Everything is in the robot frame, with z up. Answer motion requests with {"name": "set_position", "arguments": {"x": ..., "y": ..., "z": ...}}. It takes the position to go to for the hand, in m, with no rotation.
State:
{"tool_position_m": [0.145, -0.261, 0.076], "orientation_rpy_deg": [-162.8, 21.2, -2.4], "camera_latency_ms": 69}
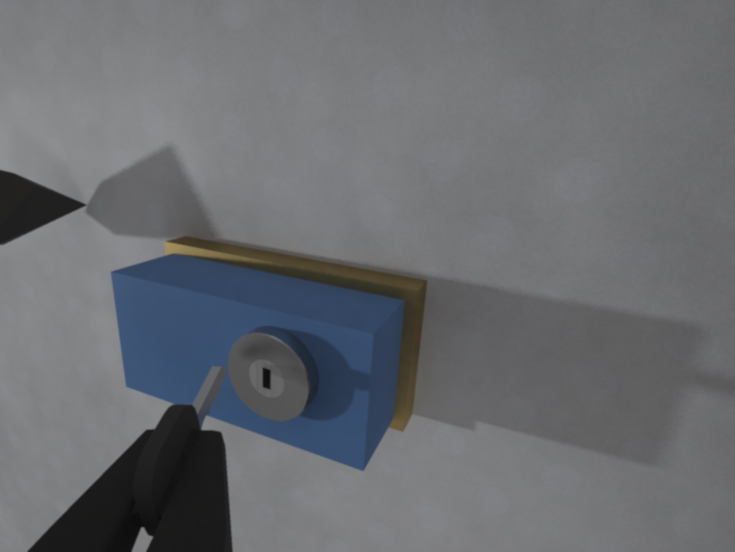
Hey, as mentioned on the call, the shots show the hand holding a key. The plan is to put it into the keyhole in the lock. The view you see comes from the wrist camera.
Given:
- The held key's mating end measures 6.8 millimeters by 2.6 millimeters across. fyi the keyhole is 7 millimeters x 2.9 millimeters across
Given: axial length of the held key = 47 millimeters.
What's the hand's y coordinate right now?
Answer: -0.261 m
